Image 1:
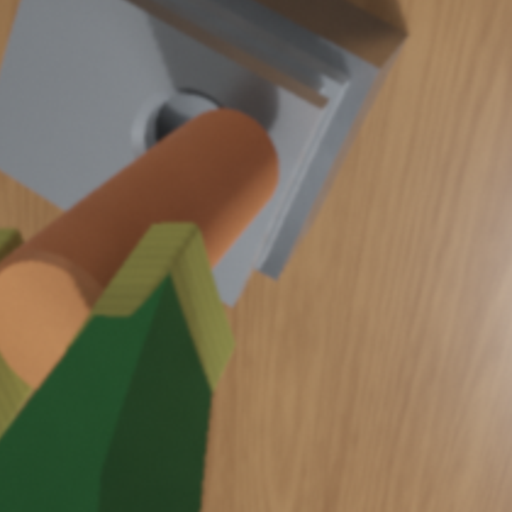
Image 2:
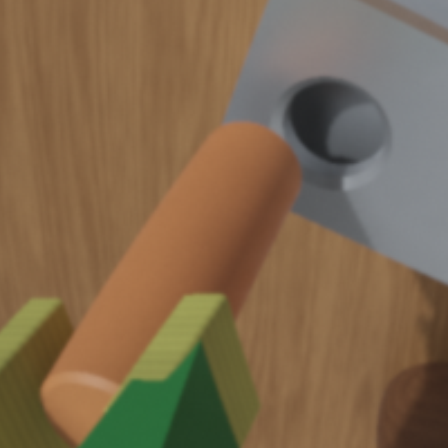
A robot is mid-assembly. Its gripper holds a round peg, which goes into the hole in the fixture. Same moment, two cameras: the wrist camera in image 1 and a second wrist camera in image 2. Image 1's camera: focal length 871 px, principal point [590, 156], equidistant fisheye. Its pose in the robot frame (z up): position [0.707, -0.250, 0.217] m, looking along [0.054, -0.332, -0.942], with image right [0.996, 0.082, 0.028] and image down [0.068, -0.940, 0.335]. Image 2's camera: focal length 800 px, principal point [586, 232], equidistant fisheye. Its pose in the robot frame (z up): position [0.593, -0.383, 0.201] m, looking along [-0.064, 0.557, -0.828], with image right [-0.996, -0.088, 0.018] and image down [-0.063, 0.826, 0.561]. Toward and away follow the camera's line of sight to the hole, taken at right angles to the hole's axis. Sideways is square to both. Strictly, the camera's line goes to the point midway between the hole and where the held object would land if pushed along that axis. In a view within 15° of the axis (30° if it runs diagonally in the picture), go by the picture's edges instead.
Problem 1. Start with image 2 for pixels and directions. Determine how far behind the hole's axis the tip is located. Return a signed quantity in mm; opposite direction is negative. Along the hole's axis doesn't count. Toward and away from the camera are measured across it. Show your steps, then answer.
Image 2: tip at [252, 167], hole at [330, 135]
Image 1: tip at [228, 162], hole at [186, 149]
Let g be the gap along the axis, d the offset away from image 2's camera, and s the offset to the right in image 2
s ≈ -10.1 mm
In image 2 it looks 12.7 mm out along the axis: 0.52 g + 0.85 d + 0.05 s = 12.7
In image 1 it looks -4.5 mm out along the axis: 0.51 g - 0.82 d + 0.26 s = -4.5
Solving: g = 10.7 mm, d = 9.0 mm
=> 9.0

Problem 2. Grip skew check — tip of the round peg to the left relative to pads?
No

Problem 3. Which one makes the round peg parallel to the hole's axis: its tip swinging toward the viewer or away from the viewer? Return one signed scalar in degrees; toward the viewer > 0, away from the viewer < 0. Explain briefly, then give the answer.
Tip at [252, 167]
30 mm back along its center line: [194, 263]
If it were straight, that would be at [195, 258]
The difference has a component of 4.9 px away from the viewer
At about 4.35 px/mm, that's 4.9 / 4.35 = 1.1 mm
Its tail end leans asin(1.1 / 30) = 2° that way, so its tip points toward the viewer
=> -2

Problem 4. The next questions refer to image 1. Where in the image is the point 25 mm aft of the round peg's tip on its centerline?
[176, 210]

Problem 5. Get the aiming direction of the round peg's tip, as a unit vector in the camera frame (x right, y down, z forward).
[-0.04, -0.30, 0.95]

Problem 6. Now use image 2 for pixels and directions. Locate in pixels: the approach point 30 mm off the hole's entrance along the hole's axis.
[286, 217]

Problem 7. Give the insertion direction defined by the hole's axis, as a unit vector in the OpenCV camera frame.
[-0.02, -0.56, 0.83]

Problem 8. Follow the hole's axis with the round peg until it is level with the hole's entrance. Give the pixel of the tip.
[269, 141]

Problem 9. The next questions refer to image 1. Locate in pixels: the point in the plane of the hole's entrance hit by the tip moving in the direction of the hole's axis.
[246, 144]

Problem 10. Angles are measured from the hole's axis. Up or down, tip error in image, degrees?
Down 2°

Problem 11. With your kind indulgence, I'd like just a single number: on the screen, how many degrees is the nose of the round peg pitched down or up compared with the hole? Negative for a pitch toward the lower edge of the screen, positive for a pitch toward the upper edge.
-2°

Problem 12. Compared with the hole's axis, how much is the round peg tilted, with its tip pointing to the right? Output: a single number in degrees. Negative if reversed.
-1
